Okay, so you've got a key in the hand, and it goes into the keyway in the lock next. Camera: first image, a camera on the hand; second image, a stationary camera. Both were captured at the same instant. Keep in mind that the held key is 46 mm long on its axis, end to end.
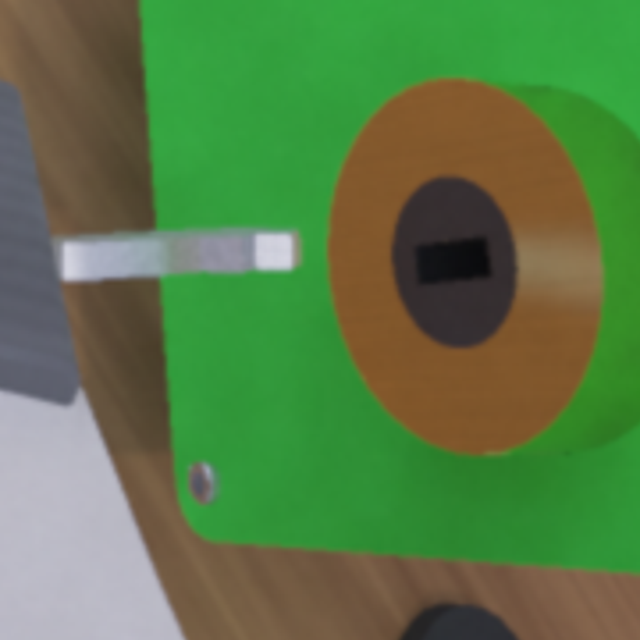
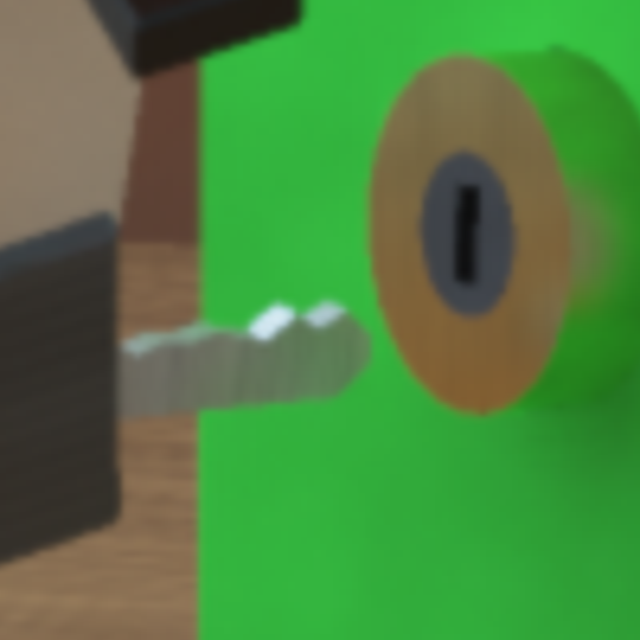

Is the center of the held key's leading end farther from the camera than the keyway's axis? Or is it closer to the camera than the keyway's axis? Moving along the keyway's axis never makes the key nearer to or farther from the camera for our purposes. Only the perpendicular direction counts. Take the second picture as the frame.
Farther
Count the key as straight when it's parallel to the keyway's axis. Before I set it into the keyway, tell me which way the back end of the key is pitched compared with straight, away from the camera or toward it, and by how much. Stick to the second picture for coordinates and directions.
Toward the camera by 4°
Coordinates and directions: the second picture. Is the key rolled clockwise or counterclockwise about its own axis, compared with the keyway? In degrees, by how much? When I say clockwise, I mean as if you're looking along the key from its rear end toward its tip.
10° clockwise
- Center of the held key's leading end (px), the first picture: (290, 246)
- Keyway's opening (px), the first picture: (452, 261)
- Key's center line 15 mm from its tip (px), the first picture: (142, 254)
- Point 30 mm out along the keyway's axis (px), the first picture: (144, 251)
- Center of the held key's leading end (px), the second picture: (361, 345)
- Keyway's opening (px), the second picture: (467, 234)
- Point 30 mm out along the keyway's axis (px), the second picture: (151, 256)
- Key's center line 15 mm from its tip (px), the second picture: (210, 360)
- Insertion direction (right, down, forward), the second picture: [0.79, -0.07, 0.61]
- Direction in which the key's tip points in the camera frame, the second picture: [0.75, -0.08, 0.66]
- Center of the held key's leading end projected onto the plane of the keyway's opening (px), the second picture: (453, 338)
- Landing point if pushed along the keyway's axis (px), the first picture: (373, 249)
